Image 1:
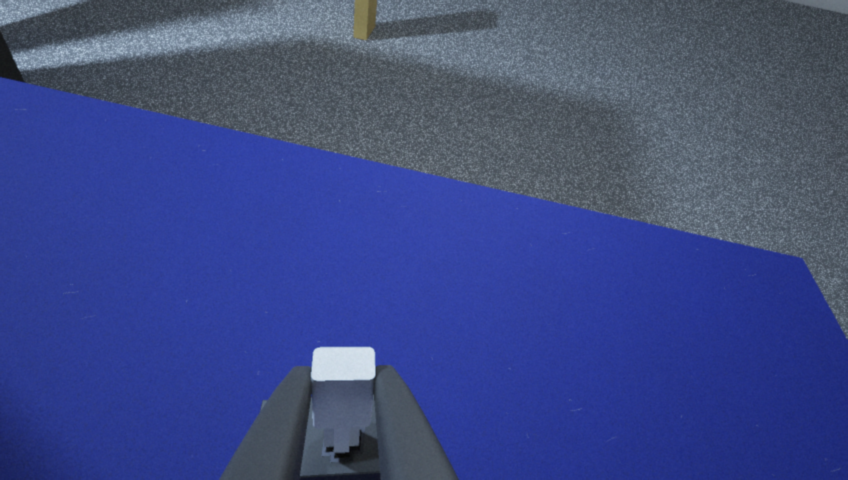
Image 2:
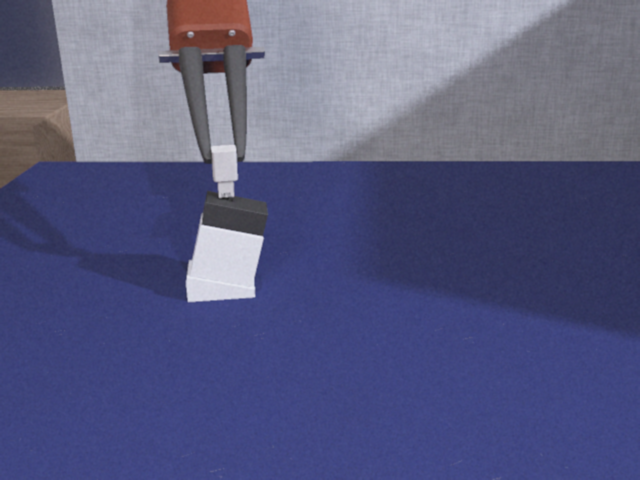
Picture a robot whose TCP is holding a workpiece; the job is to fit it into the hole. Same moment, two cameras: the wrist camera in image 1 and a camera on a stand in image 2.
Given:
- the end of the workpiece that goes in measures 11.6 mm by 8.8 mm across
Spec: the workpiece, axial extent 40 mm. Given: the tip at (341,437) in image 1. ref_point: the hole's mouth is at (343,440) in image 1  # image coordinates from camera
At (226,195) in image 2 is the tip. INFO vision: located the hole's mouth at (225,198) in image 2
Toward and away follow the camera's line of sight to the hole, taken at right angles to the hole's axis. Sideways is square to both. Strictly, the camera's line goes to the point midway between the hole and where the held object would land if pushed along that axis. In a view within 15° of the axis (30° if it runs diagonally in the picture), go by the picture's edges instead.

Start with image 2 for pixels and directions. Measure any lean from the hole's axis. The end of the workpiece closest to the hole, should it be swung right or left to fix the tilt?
It should be swung left.
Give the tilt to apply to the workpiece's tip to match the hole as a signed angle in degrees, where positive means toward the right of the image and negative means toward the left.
-13°
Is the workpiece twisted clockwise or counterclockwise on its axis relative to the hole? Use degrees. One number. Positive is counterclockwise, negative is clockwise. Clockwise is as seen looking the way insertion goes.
6
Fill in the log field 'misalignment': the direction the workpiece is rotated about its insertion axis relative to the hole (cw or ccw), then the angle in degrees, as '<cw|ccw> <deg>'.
ccw 6
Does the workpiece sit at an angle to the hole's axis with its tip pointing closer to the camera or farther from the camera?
Farther
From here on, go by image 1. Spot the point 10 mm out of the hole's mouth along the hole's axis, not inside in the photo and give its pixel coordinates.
(336,429)
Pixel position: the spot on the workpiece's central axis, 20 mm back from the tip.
(342,403)
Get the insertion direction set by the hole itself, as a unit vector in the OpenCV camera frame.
[0.12, 0.70, 0.71]
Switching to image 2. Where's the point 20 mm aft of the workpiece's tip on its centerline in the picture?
(224,172)
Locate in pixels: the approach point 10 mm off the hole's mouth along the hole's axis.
(228,186)
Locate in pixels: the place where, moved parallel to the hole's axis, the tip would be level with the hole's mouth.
(225,198)
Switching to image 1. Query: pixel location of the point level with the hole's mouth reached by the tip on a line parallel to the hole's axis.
(343,440)
